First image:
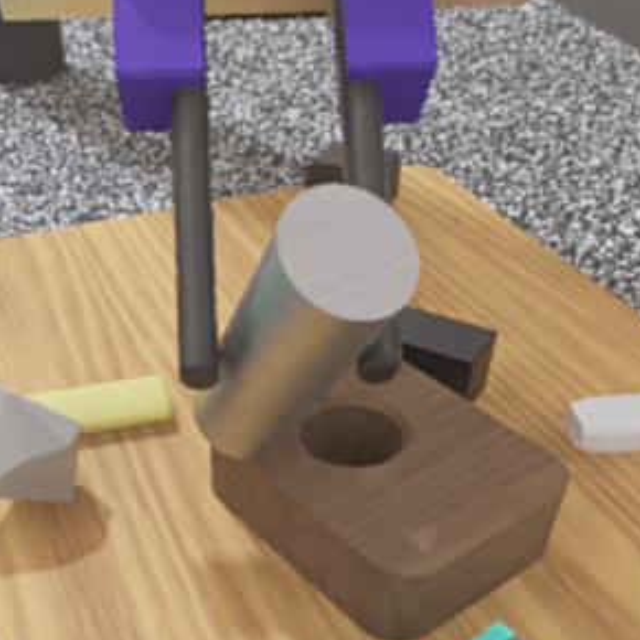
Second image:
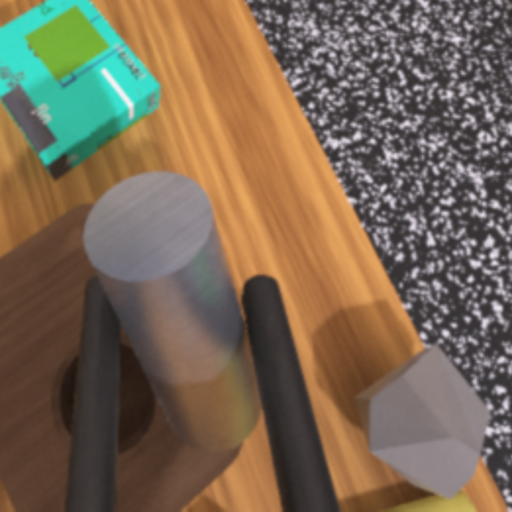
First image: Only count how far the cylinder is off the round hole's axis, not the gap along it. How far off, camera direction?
4.5 mm too close to the camera.
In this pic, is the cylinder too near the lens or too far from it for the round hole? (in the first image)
Too near
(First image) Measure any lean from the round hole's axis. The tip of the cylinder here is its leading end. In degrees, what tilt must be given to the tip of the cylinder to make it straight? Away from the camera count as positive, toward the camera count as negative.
-29°
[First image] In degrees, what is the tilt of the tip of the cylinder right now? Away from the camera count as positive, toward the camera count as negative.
+29°
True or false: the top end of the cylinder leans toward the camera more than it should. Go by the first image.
True
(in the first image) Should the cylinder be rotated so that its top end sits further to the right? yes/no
no
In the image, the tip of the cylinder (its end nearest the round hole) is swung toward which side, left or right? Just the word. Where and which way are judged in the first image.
left
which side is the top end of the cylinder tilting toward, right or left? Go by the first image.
right
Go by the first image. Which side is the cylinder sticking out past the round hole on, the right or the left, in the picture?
left
